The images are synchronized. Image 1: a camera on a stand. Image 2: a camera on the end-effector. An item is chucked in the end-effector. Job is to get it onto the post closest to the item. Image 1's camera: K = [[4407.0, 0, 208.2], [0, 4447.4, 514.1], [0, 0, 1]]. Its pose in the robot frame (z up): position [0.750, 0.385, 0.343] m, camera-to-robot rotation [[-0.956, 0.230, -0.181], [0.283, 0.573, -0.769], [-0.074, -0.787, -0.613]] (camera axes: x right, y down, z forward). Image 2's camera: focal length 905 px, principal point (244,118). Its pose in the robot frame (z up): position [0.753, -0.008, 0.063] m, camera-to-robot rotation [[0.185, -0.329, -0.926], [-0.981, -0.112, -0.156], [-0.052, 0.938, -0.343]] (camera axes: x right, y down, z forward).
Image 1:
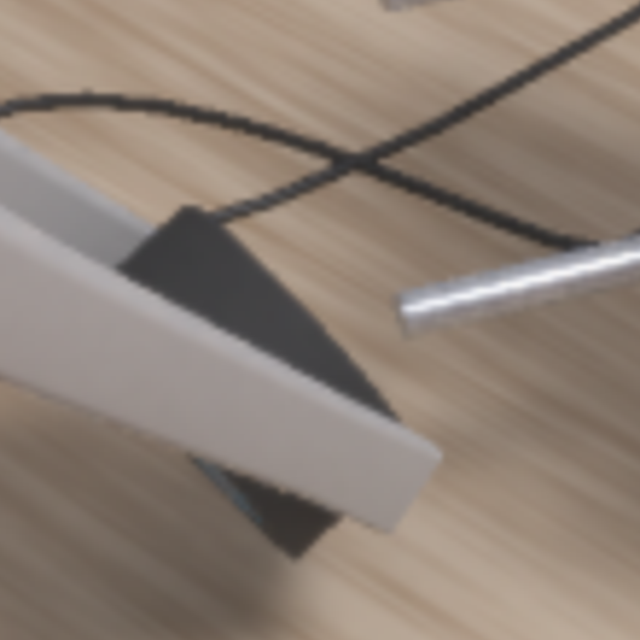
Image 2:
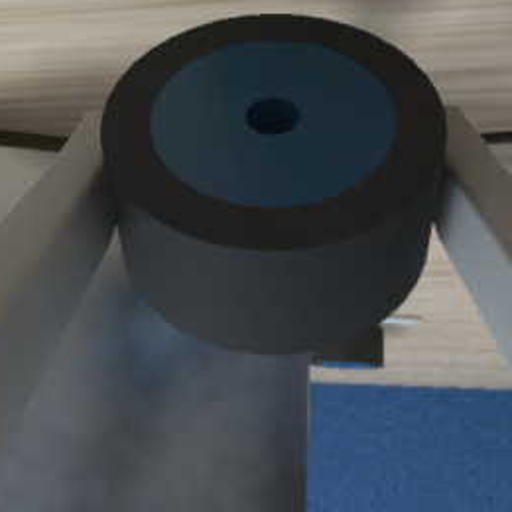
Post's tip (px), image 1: (400,316)
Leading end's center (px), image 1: (301,324)
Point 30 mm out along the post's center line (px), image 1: (162,372)
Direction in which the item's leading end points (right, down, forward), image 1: [0.73, -0.68, 0.05]
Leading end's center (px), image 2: (273,225)
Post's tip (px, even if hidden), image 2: (242,237)
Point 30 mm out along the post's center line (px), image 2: (291,183)
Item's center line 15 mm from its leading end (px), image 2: (272,144)
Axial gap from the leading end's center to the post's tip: 11.8 mm
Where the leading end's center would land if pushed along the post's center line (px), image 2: (256,243)
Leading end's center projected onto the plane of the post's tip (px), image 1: (395,302)
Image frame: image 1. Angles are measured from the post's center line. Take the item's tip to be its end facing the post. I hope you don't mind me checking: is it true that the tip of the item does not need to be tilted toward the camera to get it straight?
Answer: Yes
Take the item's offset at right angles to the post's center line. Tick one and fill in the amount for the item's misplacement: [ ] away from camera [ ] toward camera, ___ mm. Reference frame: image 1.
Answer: Away from camera, 1.2 mm
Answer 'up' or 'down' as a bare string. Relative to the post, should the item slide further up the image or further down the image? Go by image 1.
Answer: down
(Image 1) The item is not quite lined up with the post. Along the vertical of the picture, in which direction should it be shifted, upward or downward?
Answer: Downward
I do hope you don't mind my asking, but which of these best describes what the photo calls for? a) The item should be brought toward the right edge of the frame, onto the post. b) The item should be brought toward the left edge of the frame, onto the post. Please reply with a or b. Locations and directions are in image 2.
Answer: b
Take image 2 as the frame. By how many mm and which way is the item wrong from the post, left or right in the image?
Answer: 2.0 mm right
